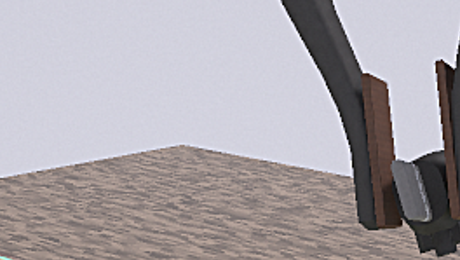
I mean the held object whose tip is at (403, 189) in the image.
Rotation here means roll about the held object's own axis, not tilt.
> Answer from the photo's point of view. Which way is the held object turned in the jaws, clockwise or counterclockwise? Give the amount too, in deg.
Counterclockwise, 11°
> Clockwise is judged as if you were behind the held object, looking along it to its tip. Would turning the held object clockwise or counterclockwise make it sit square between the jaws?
Counterclockwise
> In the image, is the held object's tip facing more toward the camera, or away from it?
Toward
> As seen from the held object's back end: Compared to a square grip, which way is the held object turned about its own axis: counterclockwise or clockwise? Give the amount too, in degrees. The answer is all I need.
Clockwise, 11°
